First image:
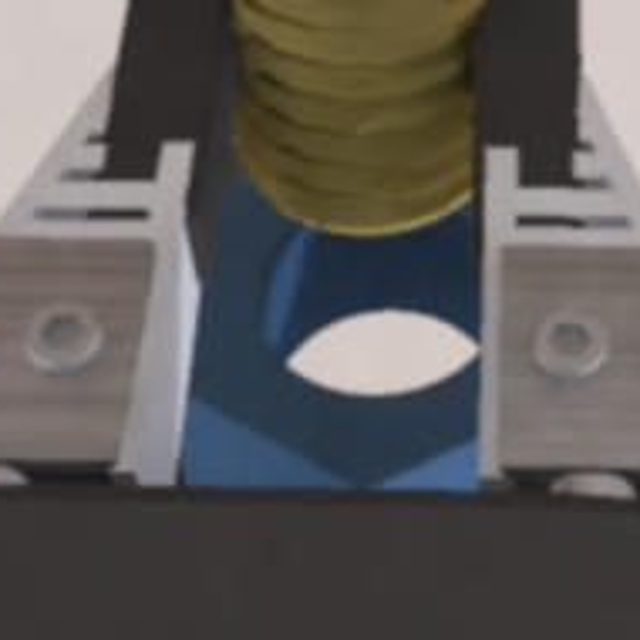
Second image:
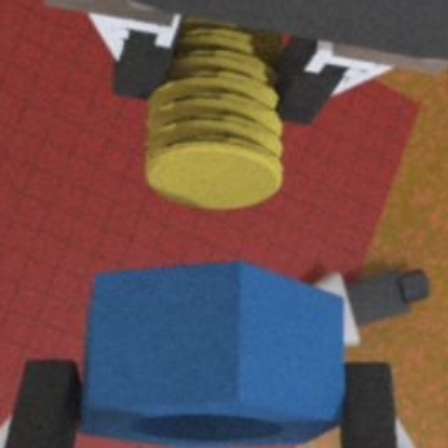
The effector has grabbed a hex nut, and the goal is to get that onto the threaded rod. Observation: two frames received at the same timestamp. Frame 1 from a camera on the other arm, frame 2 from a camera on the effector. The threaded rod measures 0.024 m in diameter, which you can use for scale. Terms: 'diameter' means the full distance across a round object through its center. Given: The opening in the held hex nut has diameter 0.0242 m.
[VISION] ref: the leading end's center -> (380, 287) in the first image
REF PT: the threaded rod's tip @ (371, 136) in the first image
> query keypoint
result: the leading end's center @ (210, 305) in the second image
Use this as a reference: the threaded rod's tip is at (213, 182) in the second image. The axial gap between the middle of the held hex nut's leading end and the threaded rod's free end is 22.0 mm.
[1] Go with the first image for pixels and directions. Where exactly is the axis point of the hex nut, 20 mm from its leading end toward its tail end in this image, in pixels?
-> (386, 404)
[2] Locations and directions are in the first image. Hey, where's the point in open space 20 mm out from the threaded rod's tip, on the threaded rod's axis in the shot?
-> (379, 275)
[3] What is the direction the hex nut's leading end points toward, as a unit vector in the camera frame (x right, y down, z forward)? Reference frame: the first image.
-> [0.02, -0.72, -0.69]
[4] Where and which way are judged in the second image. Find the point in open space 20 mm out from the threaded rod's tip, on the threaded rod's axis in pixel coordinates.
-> (210, 294)
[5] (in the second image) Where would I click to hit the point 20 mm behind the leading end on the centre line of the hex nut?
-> (207, 426)
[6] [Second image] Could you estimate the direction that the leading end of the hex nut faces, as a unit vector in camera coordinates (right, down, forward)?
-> [0.00, -0.97, 0.23]
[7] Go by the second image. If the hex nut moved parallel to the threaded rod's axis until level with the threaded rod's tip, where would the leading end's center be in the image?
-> (213, 182)
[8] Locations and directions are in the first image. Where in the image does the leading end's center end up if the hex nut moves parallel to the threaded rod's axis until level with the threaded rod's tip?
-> (371, 136)
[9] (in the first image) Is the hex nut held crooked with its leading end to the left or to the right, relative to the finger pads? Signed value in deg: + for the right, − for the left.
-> 0
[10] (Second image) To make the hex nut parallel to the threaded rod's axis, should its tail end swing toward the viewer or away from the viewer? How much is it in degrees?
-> 0 deg
